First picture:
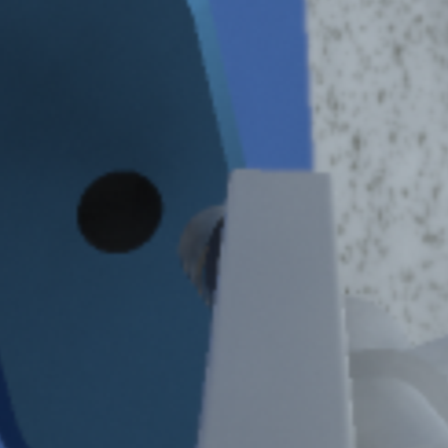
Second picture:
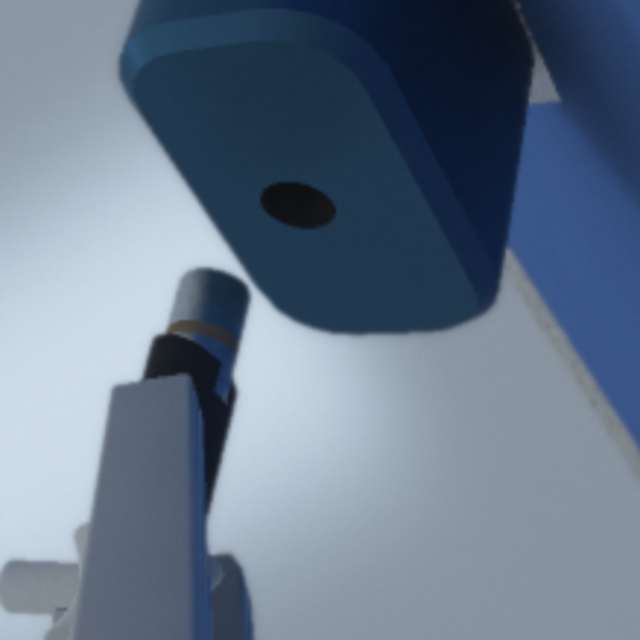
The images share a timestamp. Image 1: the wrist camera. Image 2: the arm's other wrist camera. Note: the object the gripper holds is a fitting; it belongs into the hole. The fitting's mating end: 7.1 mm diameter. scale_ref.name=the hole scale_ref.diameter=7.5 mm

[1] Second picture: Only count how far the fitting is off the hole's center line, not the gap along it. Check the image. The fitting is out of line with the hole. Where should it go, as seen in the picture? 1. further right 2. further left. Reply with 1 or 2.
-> 1

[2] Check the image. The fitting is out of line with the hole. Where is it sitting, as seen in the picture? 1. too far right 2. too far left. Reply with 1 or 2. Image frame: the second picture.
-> 2

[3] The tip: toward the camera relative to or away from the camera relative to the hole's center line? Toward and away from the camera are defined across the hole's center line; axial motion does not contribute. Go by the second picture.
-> Away
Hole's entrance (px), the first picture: (120, 212)
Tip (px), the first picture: (220, 245)
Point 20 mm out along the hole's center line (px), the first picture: (176, 308)
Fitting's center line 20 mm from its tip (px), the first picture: (291, 343)
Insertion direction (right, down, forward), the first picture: [-0.21, -0.18, 0.96]
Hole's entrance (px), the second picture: (297, 205)
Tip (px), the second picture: (215, 287)
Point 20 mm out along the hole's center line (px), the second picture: (254, 381)
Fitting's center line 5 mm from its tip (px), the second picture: (204, 332)
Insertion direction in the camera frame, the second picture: [0.28, -0.75, 0.60]
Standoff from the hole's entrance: 9.9 mm
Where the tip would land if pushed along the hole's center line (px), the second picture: (238, 204)
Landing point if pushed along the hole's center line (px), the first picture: (190, 201)
